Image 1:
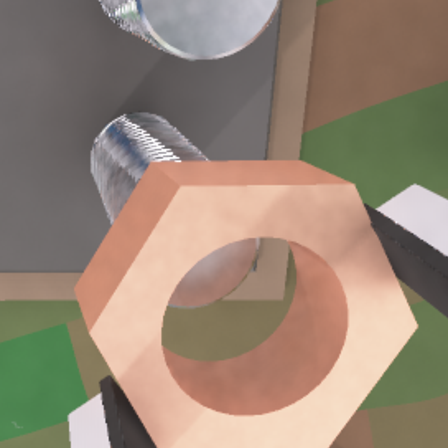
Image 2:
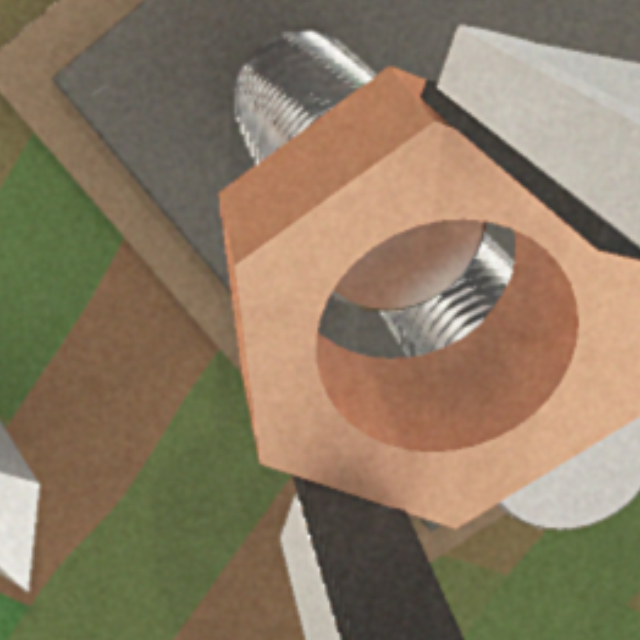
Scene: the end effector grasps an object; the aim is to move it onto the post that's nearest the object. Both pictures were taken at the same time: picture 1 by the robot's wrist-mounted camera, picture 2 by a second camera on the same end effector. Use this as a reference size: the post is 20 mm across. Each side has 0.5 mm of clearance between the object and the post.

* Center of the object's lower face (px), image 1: x=216, y=285
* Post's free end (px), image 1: x=191, y=245
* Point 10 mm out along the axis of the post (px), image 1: x=205, y=267
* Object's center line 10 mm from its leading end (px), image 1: x=237, y=309
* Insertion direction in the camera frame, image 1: [0.00, -0.37, 0.93]
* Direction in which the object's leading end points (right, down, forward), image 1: [-0.05, -0.33, 0.94]
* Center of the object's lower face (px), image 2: x=401, y=258
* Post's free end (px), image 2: x=394, y=226
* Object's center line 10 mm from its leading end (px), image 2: x=426, y=304
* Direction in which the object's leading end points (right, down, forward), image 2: [0.01, -0.42, 0.91]
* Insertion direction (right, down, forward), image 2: [0.00, -0.37, 0.93]
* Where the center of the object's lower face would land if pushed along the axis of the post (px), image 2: x=374, y=220
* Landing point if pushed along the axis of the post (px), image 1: x=199, y=258

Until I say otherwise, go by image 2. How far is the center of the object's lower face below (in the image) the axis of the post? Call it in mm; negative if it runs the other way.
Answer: -0.7

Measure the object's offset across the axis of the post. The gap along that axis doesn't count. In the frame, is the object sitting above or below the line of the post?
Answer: Above

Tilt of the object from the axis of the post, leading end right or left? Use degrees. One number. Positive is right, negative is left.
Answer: 1

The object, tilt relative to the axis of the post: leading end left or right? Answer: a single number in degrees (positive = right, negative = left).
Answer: 1

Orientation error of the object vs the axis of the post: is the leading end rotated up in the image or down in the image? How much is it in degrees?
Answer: 3° up

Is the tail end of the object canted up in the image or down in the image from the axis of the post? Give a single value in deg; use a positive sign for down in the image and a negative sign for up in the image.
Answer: 3
